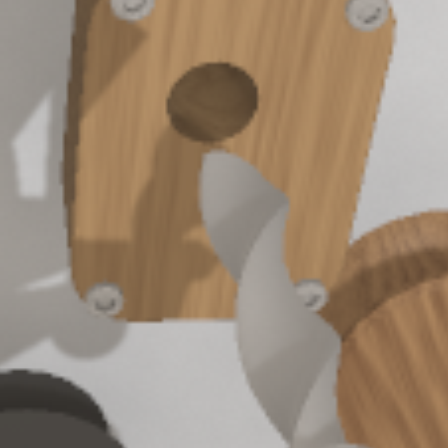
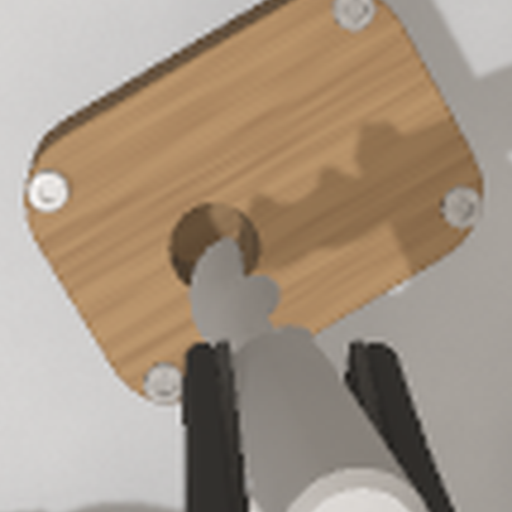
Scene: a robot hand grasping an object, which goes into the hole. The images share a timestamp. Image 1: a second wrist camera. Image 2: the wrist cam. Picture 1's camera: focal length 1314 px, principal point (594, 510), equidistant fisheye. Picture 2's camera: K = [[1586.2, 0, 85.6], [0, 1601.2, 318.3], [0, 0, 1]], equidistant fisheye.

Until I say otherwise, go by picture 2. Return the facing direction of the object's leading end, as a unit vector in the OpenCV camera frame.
[-0.01, -0.20, 0.98]
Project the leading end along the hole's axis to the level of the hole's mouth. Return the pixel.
(209, 251)
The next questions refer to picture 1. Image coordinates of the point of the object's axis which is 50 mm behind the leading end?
(317, 432)
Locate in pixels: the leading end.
(236, 176)
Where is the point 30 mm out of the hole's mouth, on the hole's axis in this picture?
(245, 216)
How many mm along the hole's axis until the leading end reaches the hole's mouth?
21.7 mm
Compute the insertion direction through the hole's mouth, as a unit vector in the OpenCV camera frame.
[-0.36, -0.71, 0.60]
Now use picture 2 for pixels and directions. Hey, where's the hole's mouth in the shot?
(214, 248)
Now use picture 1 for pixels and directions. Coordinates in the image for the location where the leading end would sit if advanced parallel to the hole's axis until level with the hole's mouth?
(213, 97)
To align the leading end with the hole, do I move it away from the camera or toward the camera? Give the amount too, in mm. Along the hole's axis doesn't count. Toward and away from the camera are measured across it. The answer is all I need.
away, 0.8 mm
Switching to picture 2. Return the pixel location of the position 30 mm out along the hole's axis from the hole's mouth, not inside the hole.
(236, 288)
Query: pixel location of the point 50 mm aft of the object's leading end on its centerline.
(268, 368)
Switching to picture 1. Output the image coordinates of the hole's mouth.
(212, 103)
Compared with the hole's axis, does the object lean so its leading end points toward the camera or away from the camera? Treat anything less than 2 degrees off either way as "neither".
neither
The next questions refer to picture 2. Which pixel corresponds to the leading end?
(223, 279)
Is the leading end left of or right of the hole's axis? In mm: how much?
left, 0.8 mm
